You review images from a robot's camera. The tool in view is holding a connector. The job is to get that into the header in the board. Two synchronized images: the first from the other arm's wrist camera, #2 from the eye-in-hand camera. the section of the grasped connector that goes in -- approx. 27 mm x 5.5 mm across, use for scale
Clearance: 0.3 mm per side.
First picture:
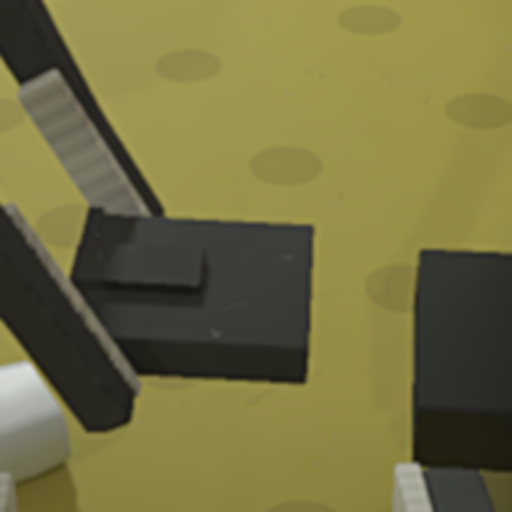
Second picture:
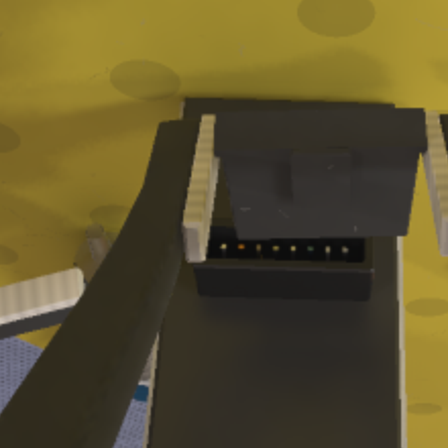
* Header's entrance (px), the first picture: [415, 353]
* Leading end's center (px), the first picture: [311, 301]
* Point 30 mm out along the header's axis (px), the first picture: [166, 340]
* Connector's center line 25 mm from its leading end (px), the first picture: [107, 290]
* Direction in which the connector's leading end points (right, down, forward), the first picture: [1.00, 0.06, -0.05]
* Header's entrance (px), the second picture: [284, 244]
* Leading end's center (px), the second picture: [322, 222]
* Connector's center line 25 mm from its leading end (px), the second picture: [320, 144]
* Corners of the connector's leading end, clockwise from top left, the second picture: [237, 208], [405, 205], [408, 236], [236, 240]
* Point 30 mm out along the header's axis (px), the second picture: [283, 153]
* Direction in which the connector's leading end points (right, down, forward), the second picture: [0.01, 0.50, 0.87]
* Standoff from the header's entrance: 12.8 mm
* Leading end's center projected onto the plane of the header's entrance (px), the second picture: [320, 257]
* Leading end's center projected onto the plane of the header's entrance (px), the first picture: [416, 306]
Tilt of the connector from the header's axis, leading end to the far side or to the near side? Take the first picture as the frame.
Far side
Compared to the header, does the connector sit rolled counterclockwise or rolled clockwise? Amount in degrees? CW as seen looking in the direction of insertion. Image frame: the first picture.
Counterclockwise, 2°
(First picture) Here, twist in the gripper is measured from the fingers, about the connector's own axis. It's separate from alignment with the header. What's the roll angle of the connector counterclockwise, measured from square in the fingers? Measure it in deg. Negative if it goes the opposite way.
0
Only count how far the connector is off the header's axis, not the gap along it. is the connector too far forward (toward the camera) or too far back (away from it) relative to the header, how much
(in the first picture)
too far back, 3.5 mm
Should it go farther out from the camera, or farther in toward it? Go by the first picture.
Farther in toward the camera, 3.5 mm.
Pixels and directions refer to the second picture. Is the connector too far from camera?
No
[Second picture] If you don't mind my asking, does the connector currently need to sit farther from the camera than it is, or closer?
farther
